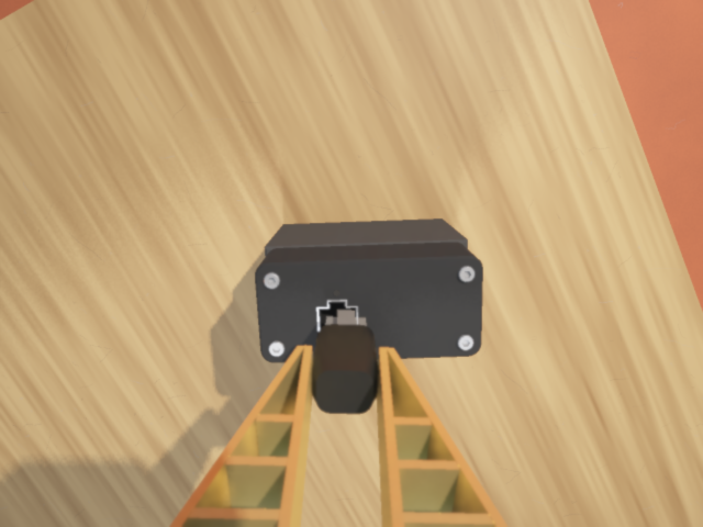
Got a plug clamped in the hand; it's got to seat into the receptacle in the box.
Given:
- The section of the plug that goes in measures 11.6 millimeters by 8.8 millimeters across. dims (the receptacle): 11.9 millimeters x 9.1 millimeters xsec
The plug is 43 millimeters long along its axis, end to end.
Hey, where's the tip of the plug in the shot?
(345, 327)
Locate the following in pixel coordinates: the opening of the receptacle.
(337, 318)
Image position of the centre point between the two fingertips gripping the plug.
(345, 370)
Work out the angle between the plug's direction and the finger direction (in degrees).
16
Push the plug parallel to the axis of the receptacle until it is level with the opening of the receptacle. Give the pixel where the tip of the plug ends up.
(346, 318)
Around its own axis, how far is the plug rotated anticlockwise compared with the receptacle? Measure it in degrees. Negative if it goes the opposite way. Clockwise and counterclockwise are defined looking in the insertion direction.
-3
